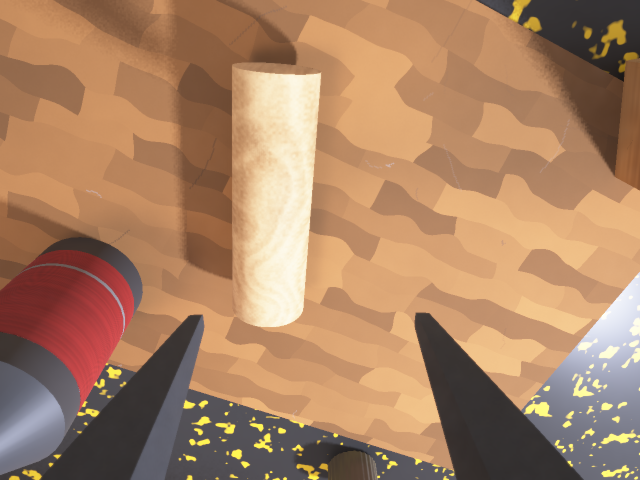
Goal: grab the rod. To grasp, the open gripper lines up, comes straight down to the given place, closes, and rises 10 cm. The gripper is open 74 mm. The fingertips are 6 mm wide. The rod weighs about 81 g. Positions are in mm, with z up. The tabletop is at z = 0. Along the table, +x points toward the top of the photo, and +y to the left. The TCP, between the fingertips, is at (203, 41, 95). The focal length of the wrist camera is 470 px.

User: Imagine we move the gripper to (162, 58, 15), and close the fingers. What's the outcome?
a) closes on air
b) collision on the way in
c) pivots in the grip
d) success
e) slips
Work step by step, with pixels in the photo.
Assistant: Open fingertips: (208, 296) and (345, 295)
Their height above the table: 15 mm
Way in: clear.
The fingers overlap it by 23 mm from their tips.
Width at the pads: 37 mm
Once gripped, the pads press on it head-on.
Weight: about 81 g
Center of mass: (272, 200), 58 mm horizontally from the middle of where it's gripped
The pads can hold that.
Answer: d
